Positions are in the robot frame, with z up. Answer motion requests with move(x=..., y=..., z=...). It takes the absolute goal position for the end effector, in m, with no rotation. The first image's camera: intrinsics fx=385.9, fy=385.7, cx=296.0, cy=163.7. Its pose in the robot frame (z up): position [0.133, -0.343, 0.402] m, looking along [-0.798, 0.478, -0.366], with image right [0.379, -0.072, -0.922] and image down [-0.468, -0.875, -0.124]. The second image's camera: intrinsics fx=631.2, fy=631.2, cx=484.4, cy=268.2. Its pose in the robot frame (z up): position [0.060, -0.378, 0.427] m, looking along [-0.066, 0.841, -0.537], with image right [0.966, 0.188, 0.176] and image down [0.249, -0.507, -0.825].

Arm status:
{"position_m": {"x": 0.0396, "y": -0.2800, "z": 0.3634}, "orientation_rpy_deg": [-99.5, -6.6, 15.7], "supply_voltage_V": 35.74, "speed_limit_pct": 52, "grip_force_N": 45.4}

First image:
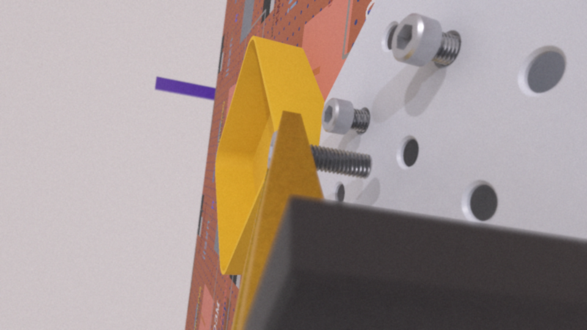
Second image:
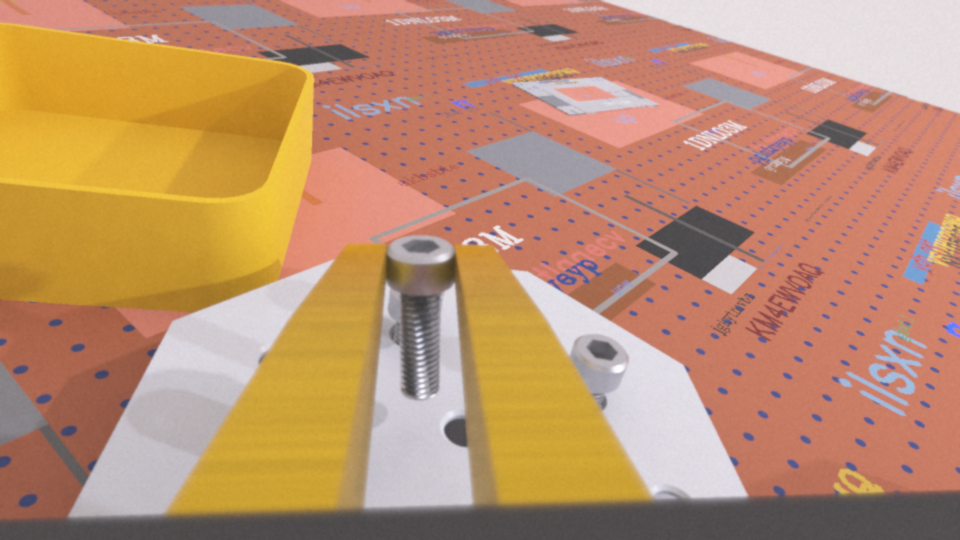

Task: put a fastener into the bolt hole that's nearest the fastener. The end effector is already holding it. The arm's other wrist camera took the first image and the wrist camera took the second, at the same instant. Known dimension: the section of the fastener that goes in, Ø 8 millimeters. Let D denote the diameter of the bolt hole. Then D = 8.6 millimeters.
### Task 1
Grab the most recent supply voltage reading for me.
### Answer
35.74 V
